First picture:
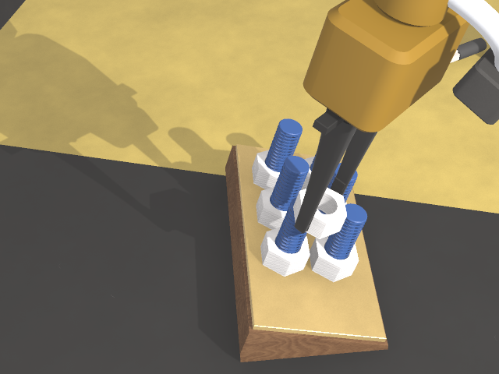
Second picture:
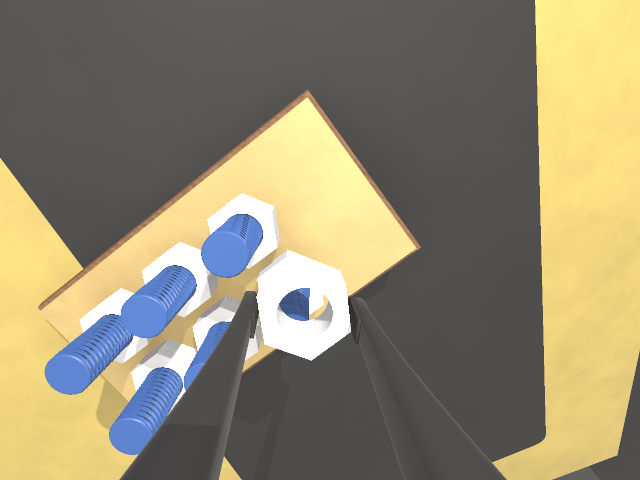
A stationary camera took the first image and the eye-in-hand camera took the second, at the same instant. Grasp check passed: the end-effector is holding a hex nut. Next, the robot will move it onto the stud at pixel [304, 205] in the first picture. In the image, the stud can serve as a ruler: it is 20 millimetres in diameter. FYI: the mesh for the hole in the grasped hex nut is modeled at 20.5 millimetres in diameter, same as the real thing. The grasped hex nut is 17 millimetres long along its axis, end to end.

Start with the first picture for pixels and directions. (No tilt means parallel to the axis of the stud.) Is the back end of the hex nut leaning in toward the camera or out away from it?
toward

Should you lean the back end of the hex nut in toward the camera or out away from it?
away

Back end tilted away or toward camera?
toward

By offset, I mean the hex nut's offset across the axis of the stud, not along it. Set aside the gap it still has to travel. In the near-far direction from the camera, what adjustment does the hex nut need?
Move it farther from the camera.

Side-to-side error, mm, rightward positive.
11.6 mm

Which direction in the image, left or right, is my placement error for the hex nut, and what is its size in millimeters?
Right, 11.6 mm
